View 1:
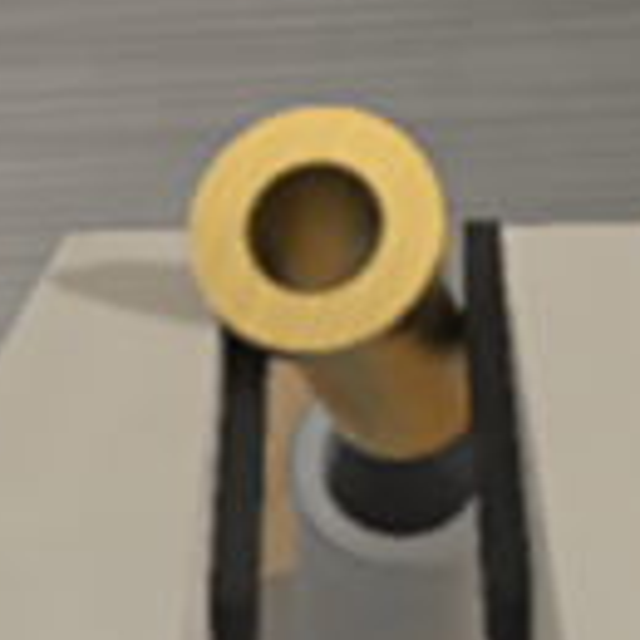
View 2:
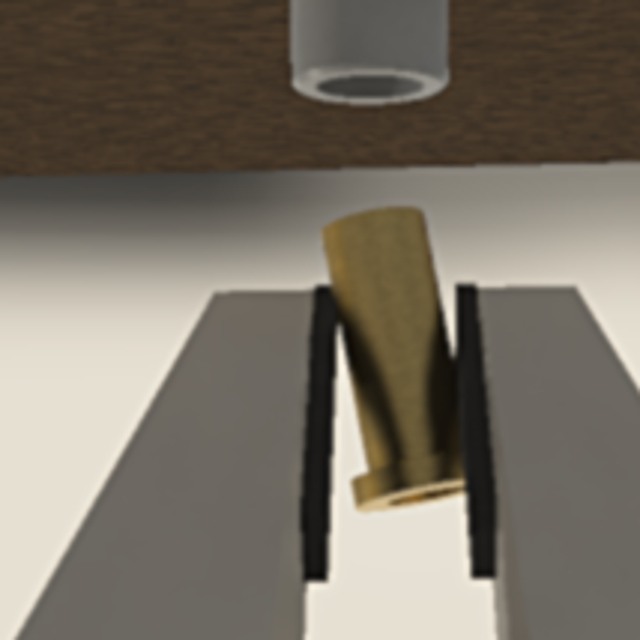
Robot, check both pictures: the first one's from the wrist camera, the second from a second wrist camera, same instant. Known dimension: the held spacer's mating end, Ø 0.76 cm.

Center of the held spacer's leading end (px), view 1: (402, 377)
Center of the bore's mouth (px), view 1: (401, 462)
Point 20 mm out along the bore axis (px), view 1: (403, 280)
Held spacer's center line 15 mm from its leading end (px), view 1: (338, 268)
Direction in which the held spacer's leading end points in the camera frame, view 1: [0.18, 0.31, 0.93]
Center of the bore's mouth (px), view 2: (370, 87)
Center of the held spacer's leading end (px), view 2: (372, 223)
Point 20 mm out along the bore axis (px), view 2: (374, 364)
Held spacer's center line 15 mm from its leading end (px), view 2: (413, 427)
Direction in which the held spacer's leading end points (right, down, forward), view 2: [-0.20, -0.96, 0.19]
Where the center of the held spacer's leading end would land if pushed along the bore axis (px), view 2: (370, 87)
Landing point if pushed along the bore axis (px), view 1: (401, 461)
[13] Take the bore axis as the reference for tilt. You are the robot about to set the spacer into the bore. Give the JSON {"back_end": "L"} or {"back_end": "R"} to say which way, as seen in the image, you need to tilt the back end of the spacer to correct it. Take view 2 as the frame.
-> {"back_end": "L"}
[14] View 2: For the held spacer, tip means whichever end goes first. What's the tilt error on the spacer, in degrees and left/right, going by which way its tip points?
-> 10° left
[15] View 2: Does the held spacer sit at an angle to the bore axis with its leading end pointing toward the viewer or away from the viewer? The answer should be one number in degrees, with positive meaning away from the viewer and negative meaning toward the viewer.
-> 7
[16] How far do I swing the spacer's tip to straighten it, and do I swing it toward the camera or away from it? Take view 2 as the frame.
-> 7°, toward the camera
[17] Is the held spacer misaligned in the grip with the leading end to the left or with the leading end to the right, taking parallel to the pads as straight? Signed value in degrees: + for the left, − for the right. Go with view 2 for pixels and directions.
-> 10
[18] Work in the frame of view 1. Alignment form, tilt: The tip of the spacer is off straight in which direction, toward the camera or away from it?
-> The tip is off straight by 7° away from the camera.
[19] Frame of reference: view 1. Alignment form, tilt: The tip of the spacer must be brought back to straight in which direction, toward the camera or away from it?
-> The tip must be brought back 7° toward the camera.
